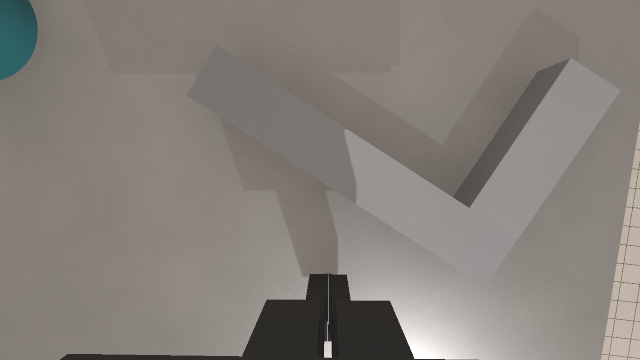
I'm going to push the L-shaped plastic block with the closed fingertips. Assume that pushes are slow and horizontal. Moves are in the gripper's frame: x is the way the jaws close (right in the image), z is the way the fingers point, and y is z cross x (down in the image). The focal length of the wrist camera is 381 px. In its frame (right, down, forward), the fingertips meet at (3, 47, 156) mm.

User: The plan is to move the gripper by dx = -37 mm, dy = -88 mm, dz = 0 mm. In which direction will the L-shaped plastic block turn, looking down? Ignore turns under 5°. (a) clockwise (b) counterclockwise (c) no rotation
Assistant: a

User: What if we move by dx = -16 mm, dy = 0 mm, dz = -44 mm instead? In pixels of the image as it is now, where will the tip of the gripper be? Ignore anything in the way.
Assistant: (273, 347)

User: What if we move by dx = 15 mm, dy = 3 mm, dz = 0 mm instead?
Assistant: (364, 302)

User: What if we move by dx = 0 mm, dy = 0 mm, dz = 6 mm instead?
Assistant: (328, 289)
